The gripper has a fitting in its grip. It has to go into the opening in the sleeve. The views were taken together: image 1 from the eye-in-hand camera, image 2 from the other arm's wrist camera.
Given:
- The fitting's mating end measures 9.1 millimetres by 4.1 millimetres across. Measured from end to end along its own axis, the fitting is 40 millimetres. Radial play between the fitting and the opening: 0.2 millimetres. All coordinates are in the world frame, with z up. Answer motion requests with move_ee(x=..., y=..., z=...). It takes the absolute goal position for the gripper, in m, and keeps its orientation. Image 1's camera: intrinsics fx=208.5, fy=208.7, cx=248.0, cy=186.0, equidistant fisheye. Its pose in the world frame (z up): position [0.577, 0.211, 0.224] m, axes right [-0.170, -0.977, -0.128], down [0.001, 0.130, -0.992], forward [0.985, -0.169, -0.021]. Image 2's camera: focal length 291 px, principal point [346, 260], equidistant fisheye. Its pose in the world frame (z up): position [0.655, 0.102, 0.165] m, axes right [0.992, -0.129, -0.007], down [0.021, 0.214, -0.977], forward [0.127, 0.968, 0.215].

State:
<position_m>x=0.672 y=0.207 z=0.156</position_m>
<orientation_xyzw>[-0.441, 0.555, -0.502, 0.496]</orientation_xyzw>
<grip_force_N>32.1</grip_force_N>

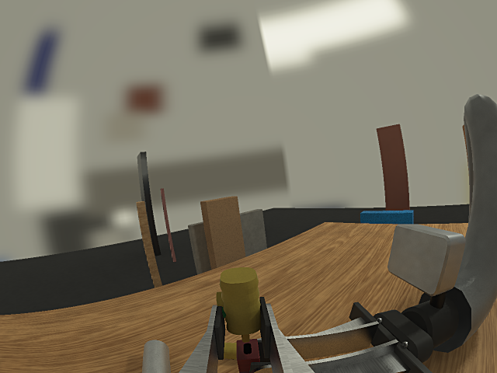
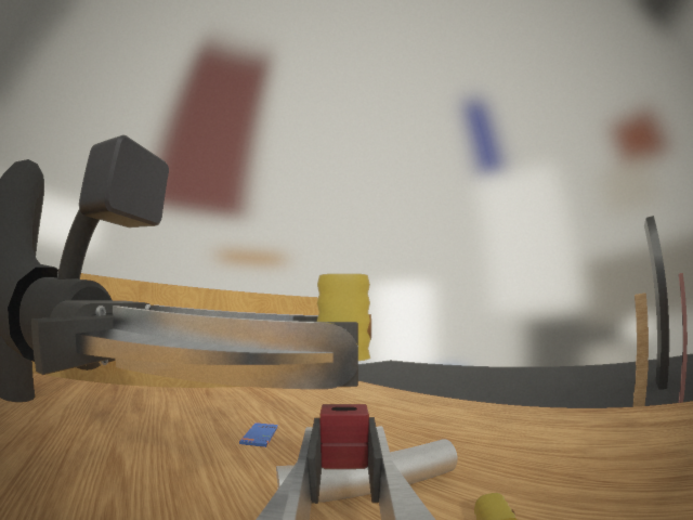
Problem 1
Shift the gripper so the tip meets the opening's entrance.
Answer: move_ee(x=0.672, y=0.207, z=0.147)
